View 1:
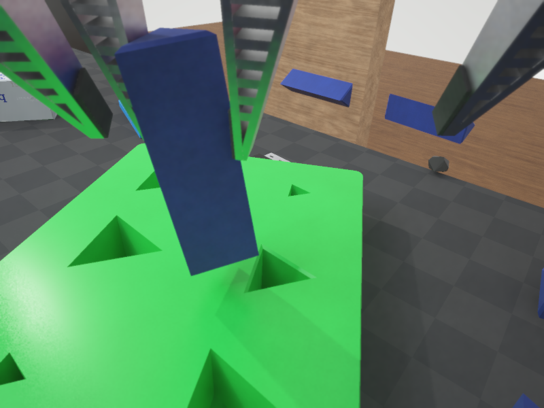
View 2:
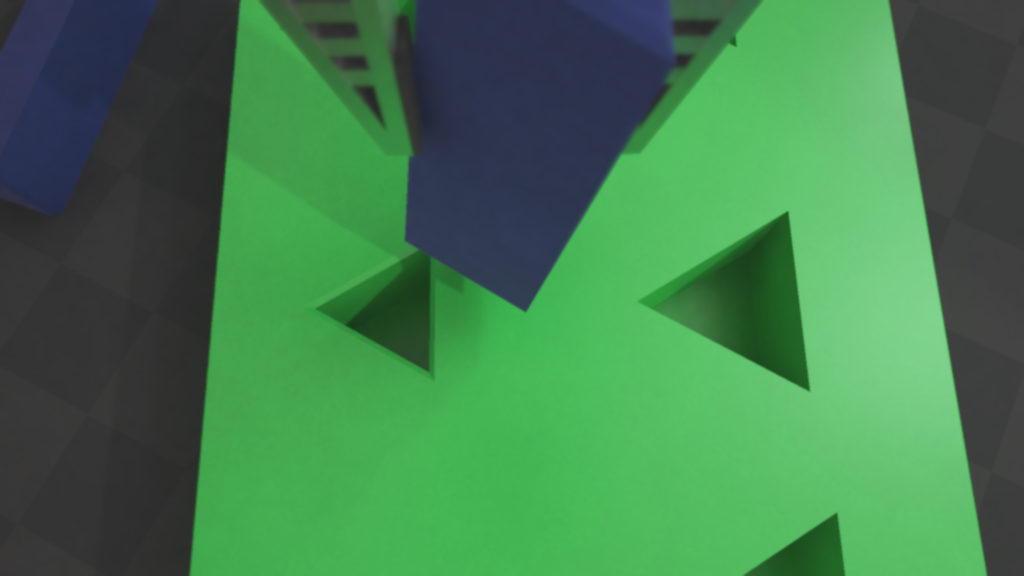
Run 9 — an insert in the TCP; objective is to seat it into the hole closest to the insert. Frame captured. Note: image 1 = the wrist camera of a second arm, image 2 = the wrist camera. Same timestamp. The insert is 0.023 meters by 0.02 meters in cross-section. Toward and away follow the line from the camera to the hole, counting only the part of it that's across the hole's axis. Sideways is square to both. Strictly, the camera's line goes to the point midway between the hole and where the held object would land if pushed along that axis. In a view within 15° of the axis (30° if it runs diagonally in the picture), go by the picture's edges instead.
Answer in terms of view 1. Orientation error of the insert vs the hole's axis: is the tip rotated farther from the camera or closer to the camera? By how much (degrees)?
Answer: farther, 1 deg

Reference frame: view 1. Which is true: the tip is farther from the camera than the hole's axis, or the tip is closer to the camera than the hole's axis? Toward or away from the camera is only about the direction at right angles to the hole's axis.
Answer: closer

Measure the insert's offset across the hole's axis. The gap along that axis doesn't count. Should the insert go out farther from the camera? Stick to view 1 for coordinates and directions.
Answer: Yes

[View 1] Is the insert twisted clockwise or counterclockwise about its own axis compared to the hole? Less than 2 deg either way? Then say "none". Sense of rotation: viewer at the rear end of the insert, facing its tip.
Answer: none

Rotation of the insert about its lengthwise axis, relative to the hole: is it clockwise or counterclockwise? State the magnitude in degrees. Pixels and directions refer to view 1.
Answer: clockwise, 1 deg
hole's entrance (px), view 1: (274, 270)
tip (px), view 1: (222, 255)
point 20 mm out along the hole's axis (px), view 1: (276, 226)
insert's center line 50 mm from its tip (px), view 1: (185, 117)
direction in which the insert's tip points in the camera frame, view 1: [0.12, 0.81, 0.57]
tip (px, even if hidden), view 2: (484, 247)
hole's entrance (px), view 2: (390, 305)
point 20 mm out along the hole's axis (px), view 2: (369, 274)
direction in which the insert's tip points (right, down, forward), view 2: [-0.15, 0.31, 0.94]
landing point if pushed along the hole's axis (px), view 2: (486, 264)
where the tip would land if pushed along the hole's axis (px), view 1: (223, 276)

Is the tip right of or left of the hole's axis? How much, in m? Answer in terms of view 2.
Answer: right, 0.0186 m

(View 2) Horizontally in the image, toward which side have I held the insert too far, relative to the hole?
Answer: The right.
